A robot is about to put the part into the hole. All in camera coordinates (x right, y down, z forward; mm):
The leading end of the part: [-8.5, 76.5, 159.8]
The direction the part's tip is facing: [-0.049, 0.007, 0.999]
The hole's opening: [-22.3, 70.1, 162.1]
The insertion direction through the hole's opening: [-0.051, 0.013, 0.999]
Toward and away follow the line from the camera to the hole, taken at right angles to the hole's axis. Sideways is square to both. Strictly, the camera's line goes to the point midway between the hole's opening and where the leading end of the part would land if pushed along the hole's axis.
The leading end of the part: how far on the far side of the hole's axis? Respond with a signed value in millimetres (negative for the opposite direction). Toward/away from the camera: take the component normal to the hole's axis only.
5
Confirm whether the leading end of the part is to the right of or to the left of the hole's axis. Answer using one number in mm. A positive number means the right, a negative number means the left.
14
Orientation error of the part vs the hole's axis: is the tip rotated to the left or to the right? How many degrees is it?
0°
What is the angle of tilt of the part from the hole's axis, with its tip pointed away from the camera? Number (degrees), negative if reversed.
0
